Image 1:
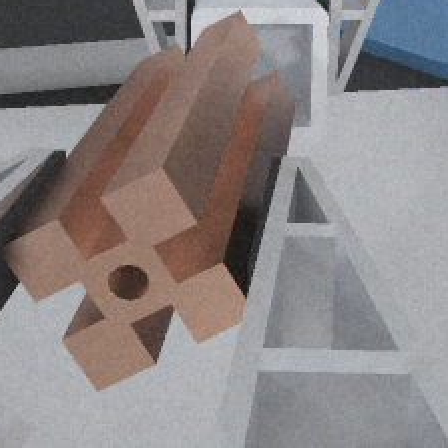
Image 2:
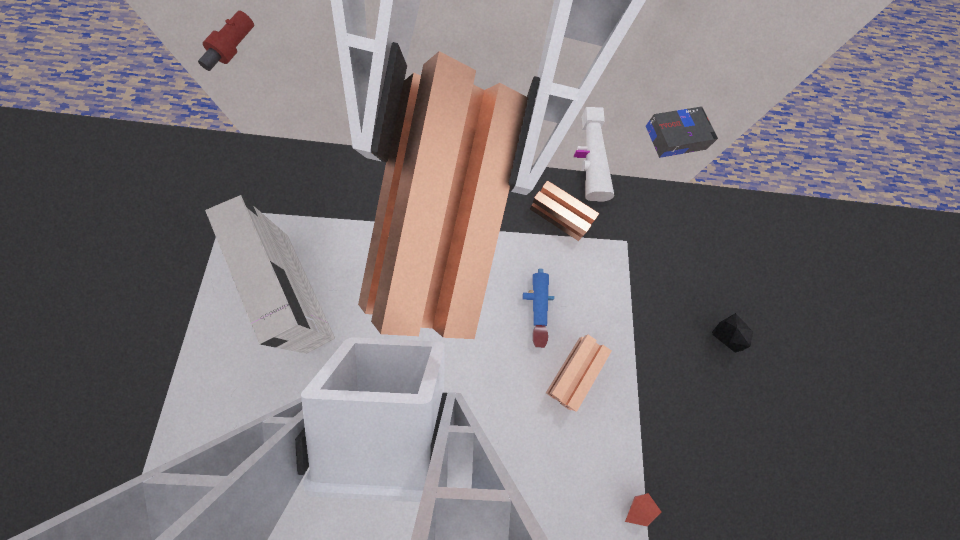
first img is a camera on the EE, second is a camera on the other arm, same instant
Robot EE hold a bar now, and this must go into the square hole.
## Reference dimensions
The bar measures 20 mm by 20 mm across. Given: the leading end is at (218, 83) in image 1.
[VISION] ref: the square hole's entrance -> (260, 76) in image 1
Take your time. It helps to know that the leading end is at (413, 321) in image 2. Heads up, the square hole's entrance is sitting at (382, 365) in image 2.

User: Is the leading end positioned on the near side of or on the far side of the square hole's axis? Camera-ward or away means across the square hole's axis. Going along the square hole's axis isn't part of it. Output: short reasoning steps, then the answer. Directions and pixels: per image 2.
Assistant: Image 2: leading end at (413, 321), square hole at (382, 365)
Image 1: leading end at (218, 83), square hole at (260, 76)
Let g be the gap along the axis, d the offset away from image 2's camera, and s the offset to the right in image 2
s ≈ 7.1 mm
In image 2 it looks 8.7 mm out along the axis: 0.86 g + 0.51 d - 0.02 s = 8.7
In image 1 it looks -0.6 mm out along the axis: 0.23 g + 0.97 d + 0.01 s = -0.6
Solving: g = 12.4 mm, d = -3.6 mm
=> near side

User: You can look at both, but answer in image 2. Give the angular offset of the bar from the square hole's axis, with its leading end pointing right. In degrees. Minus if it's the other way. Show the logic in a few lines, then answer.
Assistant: Leading end at (413, 321)
30 mm back along its center line: (442, 185)
If it were straight, that would be at (412, 179)
The difference has a component of 32.6 px right
At about 4.94 px/mm, that's 32.6 / 4.94 = 6.6 mm
Its back end leans asin(6.6 / 30) = 13° that way, so its leading end points left
=> -13

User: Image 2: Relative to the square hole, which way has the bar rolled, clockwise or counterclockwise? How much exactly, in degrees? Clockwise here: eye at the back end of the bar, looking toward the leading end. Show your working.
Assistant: Across its leading end, its midline runs from (368, 317) to (453, 324)
Matched to the square hole, that would run from (368, 311) to (458, 331)
So it's rolled about 30° counterclockwise
=> counterclockwise, 30 degrees

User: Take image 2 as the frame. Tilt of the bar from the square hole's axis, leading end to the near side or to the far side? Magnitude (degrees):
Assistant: near side, 8 degrees

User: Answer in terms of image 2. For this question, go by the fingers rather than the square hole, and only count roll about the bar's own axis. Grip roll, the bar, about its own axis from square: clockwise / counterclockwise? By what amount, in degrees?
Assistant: counterclockwise, 30 degrees

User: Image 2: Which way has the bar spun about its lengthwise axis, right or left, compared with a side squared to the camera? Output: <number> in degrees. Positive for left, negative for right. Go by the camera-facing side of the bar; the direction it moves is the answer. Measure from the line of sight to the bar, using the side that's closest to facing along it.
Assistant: -23
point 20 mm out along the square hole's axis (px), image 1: (266, 104)
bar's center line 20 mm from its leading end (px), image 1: (192, 141)
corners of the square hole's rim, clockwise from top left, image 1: (208, 24), (313, 23), (310, 126), (205, 130)
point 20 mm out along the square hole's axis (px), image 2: (379, 284)
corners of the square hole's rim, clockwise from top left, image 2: (354, 343), (432, 346), (417, 394), (319, 389)
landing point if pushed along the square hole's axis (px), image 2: (414, 371)
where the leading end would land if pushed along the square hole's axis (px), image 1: (219, 67)

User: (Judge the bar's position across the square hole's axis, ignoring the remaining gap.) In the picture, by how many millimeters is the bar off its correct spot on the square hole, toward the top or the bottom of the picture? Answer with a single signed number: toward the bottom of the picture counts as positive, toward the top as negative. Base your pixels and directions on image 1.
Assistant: -2.1 mm

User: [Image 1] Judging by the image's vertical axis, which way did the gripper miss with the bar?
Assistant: Up
